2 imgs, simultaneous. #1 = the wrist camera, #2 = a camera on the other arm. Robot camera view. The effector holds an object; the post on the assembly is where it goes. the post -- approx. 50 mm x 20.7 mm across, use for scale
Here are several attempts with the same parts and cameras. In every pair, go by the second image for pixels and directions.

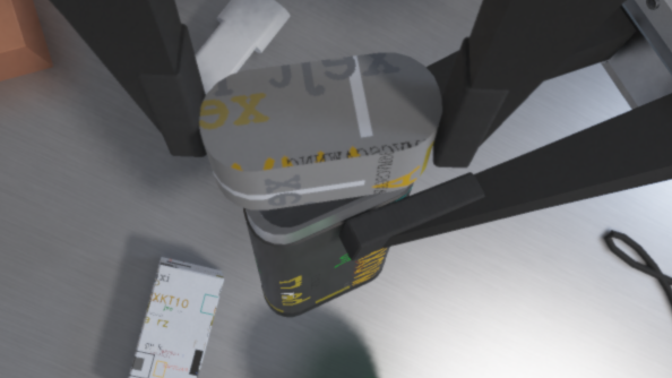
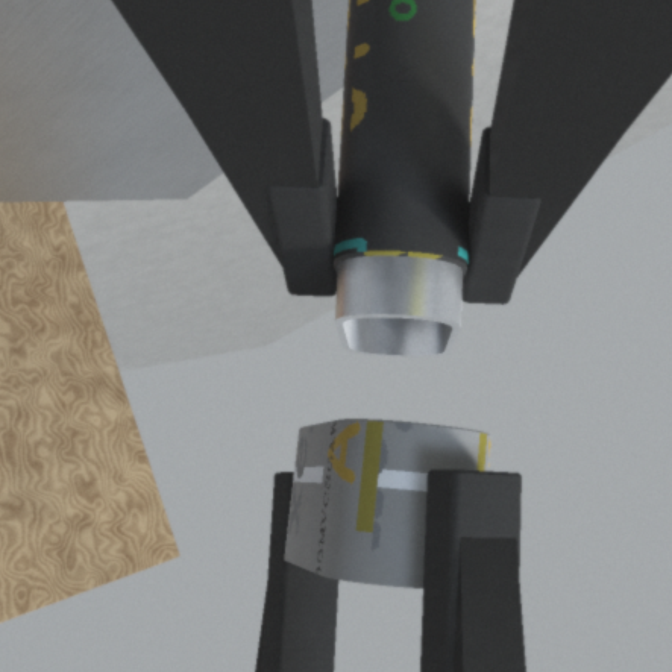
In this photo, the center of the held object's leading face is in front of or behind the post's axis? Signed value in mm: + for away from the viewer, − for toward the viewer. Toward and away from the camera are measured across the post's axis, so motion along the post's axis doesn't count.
3

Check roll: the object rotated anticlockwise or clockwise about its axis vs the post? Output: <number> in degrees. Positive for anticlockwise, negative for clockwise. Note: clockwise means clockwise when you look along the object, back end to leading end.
-16

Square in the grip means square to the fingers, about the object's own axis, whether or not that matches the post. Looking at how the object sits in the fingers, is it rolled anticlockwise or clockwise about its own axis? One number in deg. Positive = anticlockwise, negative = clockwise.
11

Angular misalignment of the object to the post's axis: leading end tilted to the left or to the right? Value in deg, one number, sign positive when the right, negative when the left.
3
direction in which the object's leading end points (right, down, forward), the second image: [0.09, -0.98, 0.19]

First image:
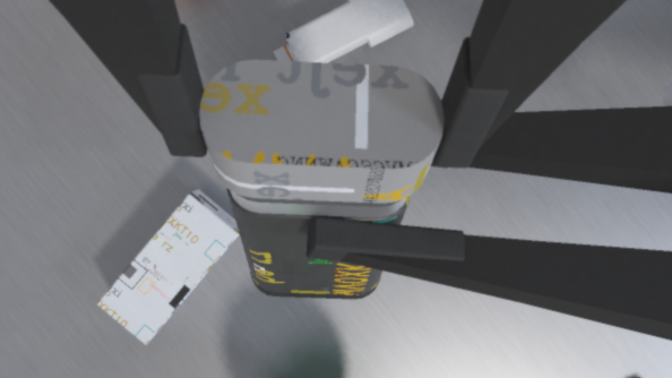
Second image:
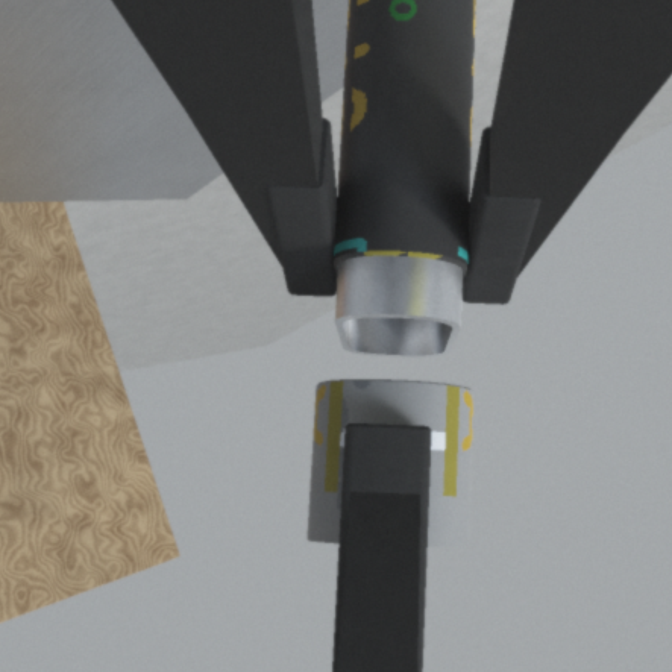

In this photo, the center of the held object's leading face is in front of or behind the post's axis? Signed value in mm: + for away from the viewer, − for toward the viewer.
0

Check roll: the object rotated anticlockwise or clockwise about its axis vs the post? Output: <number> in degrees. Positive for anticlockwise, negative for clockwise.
0

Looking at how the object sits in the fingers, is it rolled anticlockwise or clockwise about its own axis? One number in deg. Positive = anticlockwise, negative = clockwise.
0

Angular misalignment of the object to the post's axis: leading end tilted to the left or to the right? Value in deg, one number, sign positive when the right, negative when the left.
0
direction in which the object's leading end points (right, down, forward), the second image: [0.04, -0.98, 0.19]

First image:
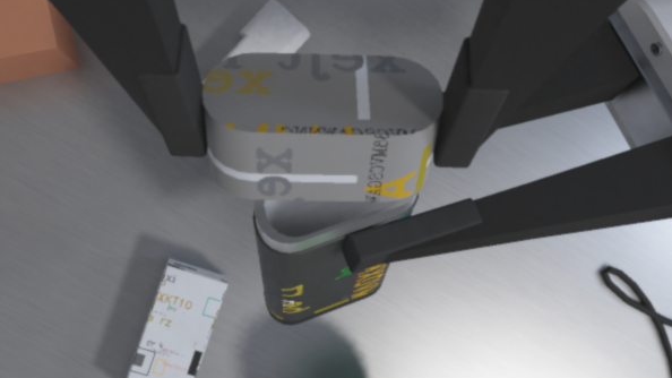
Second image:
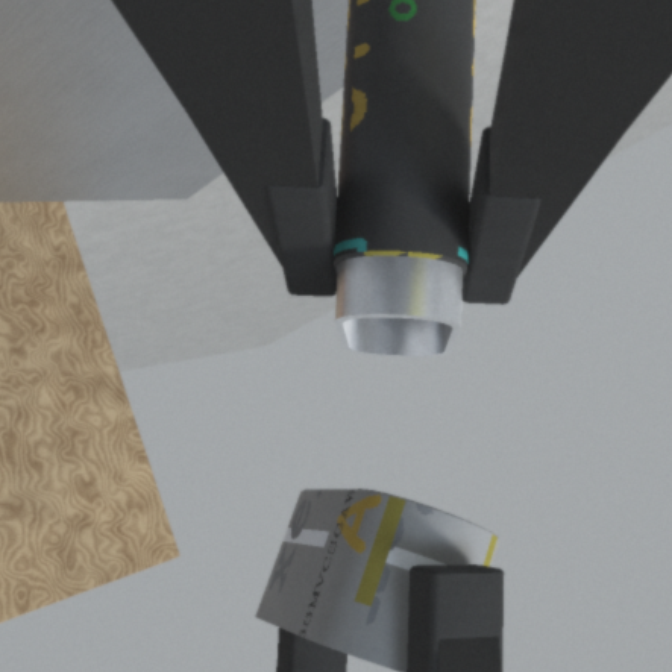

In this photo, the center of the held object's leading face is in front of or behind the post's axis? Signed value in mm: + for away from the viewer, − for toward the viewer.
7

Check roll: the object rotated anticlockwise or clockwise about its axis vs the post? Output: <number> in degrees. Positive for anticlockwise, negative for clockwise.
-21

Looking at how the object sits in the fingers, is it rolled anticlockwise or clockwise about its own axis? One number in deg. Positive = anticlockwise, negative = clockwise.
2

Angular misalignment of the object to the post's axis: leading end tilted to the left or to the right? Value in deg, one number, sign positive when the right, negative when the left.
16
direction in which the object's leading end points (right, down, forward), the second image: [0.31, -0.90, 0.31]
